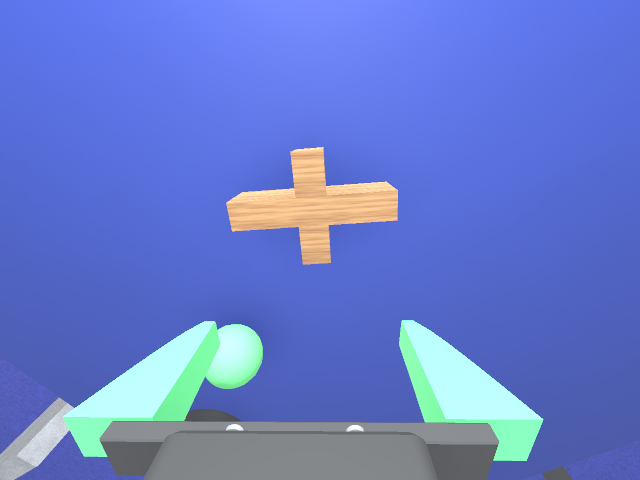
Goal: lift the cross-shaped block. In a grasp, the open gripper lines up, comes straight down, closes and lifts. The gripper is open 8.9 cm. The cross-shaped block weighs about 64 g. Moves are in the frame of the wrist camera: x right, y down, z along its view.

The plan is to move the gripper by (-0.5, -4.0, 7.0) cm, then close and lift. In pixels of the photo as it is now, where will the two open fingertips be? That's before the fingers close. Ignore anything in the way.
(247, 247) and (365, 246)

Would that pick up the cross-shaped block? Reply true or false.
true

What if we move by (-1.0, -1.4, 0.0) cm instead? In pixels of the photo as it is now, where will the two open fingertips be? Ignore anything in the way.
(196, 304) and (378, 302)

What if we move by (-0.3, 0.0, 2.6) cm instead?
(229, 317) and (381, 316)

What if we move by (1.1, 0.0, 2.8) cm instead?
(253, 316) and (404, 315)

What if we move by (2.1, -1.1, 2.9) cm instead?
(270, 298) and (420, 297)

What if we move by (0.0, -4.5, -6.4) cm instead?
(120, 243) and (480, 238)

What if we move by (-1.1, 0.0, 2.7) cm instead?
(216, 317) and (366, 316)

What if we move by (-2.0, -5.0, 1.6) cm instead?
(193, 232) and (354, 229)

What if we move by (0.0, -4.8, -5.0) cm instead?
(154, 231) and (451, 227)
